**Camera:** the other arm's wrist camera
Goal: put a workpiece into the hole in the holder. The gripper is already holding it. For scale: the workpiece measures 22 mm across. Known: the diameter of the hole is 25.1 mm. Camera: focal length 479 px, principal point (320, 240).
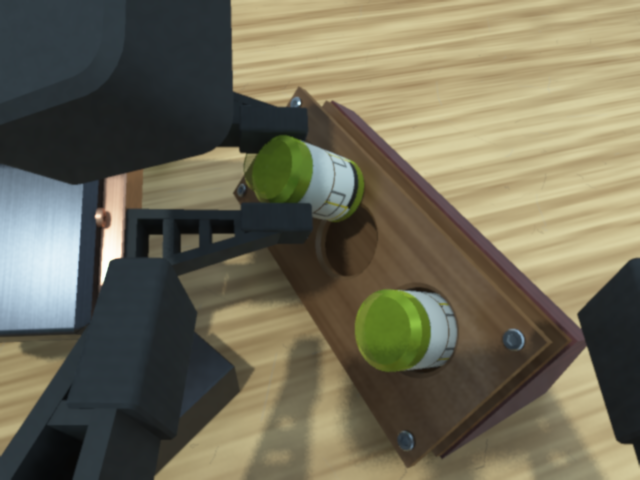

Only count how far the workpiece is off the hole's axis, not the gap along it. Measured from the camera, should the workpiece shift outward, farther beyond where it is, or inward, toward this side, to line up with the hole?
Inward
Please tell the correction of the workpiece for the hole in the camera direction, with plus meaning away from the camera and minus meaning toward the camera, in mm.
-7 mm
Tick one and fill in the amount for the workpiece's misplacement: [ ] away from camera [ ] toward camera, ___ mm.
Away from camera, 7 mm
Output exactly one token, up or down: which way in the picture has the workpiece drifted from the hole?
up
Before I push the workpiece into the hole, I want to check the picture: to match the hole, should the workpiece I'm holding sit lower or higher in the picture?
lower
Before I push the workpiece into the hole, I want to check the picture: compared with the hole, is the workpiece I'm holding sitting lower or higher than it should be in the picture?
higher
